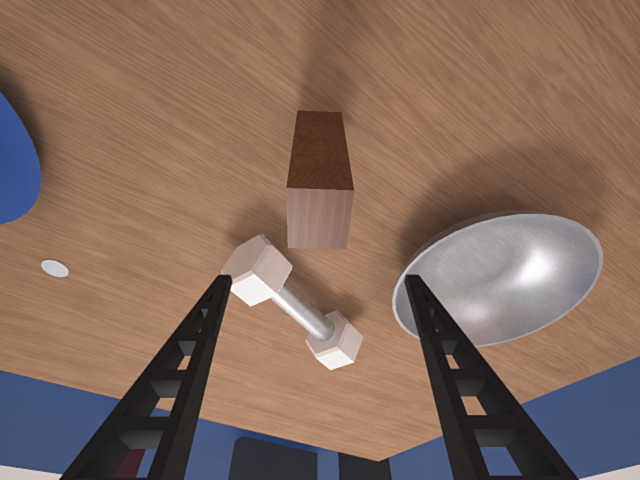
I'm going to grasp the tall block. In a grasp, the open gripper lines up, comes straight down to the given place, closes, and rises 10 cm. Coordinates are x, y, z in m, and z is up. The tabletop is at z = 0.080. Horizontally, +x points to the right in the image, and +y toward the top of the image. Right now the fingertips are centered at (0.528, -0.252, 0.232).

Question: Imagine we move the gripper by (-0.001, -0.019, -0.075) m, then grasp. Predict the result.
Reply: It's held firmly, and lifts cleanly.

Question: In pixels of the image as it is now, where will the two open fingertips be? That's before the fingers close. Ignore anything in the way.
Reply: (260, 206) and (371, 206)

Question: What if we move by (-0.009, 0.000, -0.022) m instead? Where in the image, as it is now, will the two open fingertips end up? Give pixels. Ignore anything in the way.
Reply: (220, 241) and (373, 241)

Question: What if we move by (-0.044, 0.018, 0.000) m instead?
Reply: (94, 242) and (286, 241)

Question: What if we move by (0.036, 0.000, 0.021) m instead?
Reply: (328, 324) and (526, 324)

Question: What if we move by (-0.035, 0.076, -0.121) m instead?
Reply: (185, 5) and (313, 5)
